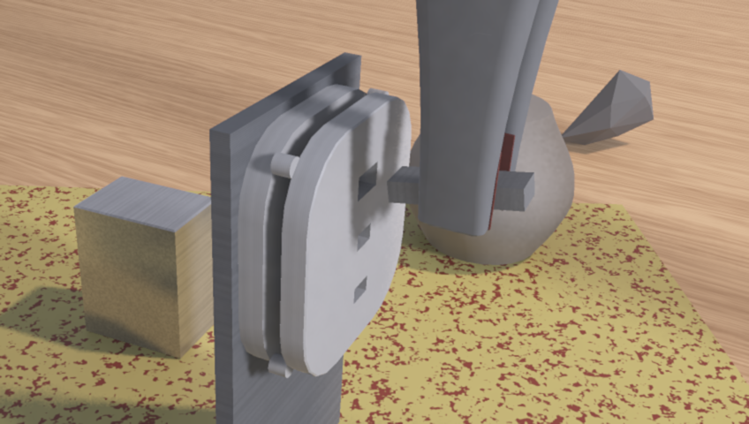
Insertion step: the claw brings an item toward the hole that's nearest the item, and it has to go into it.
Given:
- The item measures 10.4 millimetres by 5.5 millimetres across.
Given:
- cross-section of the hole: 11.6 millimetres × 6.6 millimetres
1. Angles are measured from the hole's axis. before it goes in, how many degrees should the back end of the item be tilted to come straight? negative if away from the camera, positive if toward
-4°

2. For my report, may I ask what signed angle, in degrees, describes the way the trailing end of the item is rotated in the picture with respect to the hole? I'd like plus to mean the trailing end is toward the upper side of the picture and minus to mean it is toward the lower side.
+10°

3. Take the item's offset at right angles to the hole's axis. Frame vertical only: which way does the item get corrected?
Toward the bottom

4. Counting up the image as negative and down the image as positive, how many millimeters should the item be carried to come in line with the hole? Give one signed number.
+1 mm

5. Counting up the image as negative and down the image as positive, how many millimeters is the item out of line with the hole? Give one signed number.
-1 mm
